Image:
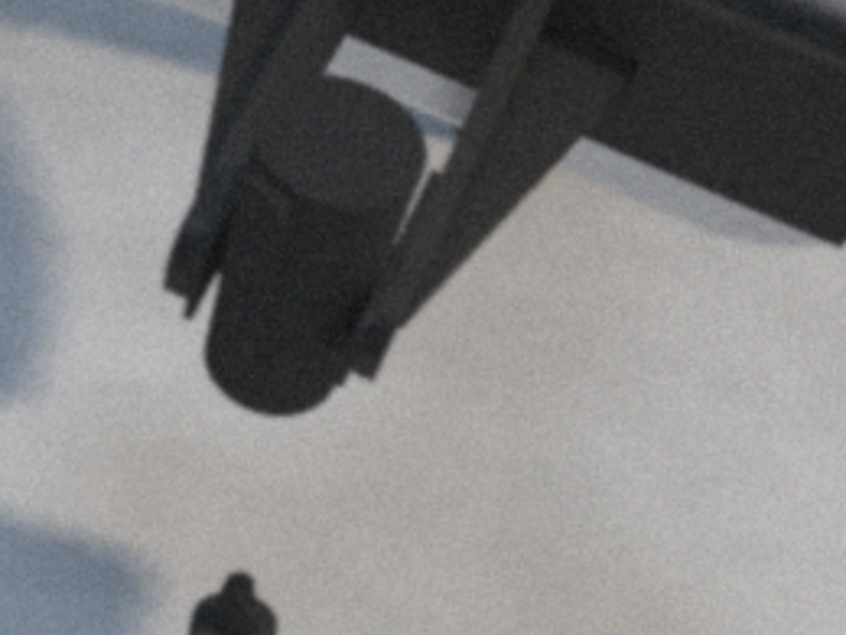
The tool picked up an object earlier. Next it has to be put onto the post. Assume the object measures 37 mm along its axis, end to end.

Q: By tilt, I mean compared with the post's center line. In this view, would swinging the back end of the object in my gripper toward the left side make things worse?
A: No
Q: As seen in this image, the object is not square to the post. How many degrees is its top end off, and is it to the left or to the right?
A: 6 degrees, to the right
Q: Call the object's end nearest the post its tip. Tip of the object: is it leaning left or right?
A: Left.
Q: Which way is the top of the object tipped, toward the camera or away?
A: toward
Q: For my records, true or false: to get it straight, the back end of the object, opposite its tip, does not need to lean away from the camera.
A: False
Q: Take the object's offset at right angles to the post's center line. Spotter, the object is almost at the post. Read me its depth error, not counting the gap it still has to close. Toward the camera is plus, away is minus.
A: -3 mm
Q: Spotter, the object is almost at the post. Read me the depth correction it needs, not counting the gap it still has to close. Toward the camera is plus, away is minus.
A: +3 mm
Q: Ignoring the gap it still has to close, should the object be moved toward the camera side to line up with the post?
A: Yes
